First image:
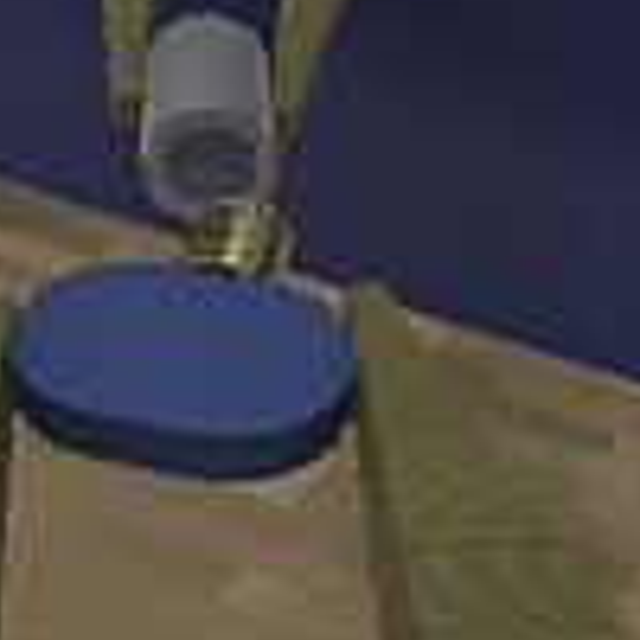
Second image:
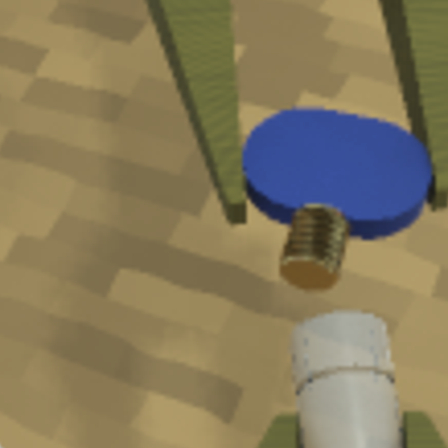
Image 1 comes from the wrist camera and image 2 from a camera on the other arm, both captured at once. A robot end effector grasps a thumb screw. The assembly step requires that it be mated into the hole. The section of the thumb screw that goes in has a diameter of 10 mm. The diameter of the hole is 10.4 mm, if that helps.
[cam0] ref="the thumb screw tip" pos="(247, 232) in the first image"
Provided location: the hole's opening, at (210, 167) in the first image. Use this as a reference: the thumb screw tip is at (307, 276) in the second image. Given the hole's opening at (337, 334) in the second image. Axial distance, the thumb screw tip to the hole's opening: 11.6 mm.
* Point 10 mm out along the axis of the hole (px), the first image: (213, 217)
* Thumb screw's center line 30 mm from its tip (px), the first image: (153, 422)
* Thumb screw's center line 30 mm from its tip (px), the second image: (345, 138)
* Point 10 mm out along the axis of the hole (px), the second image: (330, 279)
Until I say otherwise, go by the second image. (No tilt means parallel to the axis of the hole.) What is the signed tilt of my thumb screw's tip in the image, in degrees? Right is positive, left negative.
-18°
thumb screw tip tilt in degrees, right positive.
-18
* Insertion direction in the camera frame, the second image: [0.13, 0.91, -0.39]
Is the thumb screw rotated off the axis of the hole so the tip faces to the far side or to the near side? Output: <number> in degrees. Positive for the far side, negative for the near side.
-4
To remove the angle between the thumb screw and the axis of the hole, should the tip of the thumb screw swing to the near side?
No
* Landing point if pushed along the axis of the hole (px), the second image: (315, 339)
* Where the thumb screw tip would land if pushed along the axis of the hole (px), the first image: (242, 174)
